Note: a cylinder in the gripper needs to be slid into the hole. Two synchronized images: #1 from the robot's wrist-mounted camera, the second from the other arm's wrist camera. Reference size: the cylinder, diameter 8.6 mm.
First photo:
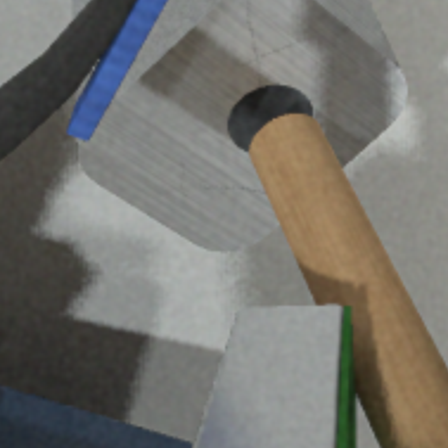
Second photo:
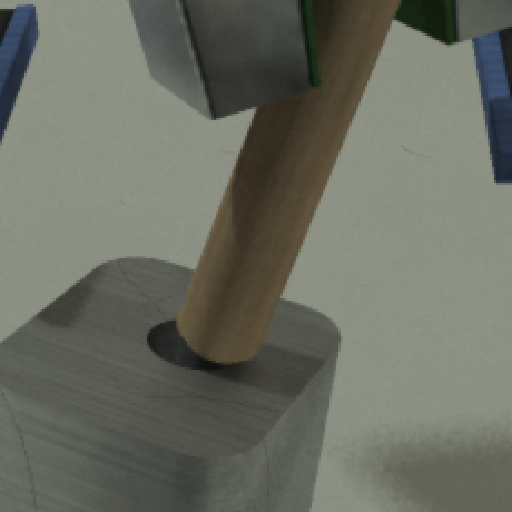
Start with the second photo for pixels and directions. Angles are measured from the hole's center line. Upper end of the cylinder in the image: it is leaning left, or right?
right
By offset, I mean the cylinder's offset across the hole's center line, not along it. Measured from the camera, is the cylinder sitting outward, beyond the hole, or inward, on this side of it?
Inward
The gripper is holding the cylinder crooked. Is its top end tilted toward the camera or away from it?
toward
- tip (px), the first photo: (281, 135)
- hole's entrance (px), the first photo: (270, 120)
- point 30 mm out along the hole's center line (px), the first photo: (324, 319)
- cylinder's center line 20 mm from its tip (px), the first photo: (346, 268)
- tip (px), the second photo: (214, 344)
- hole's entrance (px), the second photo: (196, 343)
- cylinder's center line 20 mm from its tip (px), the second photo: (281, 171)
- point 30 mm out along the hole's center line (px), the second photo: (235, 59)
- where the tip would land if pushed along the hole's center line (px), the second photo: (213, 351)
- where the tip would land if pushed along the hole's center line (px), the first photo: (280, 131)
